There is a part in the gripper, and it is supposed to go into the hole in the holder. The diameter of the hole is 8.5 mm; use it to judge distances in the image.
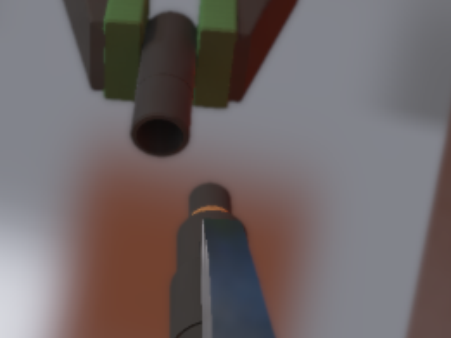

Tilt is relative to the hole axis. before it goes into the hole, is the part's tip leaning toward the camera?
no
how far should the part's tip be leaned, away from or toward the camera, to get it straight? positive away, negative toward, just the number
-7°
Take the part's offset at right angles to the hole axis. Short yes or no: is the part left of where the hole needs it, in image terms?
No
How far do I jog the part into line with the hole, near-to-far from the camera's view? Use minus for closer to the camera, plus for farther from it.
-5.9 mm
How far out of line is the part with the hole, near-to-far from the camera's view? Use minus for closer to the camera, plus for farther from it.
+5.9 mm
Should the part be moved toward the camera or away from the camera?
toward the camera
